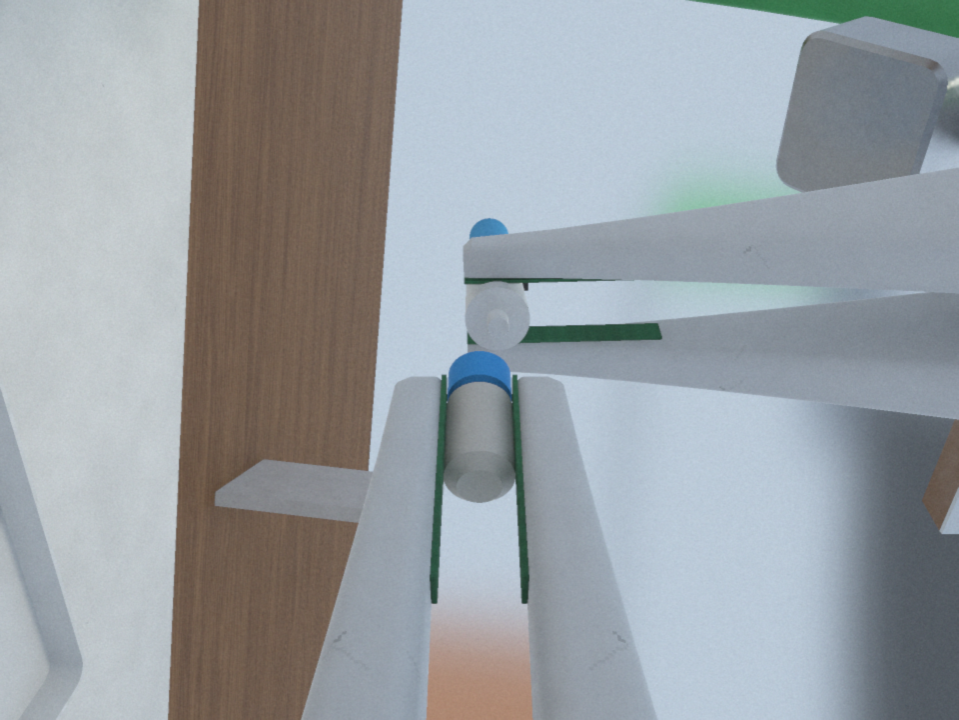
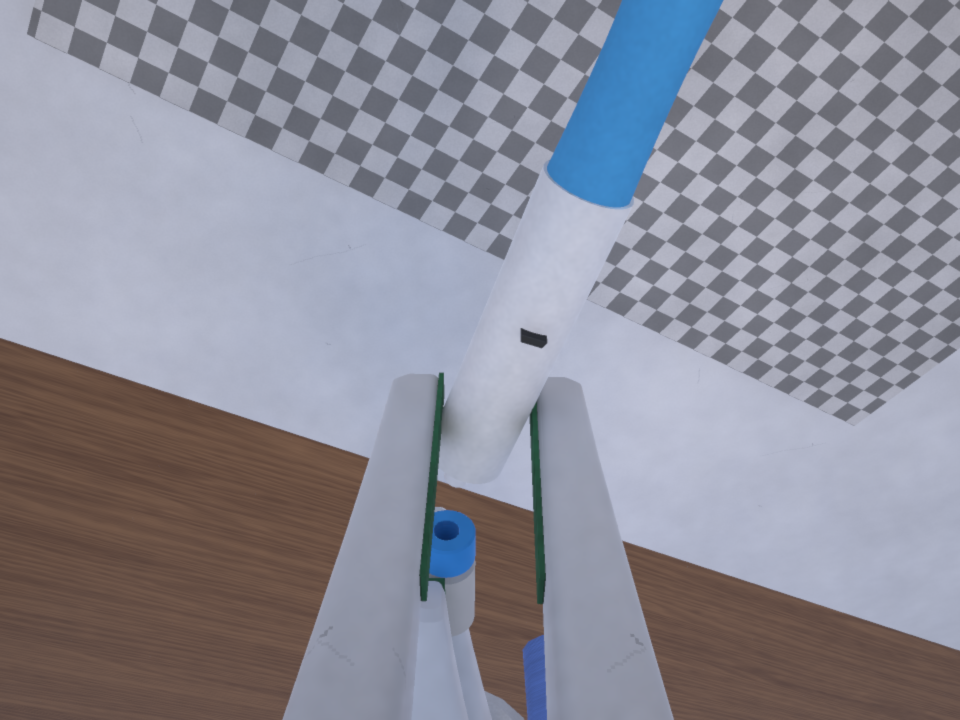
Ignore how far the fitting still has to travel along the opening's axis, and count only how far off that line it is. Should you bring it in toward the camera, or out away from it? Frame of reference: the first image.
In toward the camera

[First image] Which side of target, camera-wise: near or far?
Far.

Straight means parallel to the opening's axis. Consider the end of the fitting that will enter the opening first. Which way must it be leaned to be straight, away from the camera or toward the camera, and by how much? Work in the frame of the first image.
Away from the camera, 18.3°

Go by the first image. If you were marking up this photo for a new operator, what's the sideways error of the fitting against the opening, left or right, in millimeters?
Right, 3.2 mm

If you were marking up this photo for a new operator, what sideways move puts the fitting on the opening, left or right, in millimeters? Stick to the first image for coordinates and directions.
Left, 3.2 mm

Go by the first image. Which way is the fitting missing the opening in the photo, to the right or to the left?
It's missing it to the right.
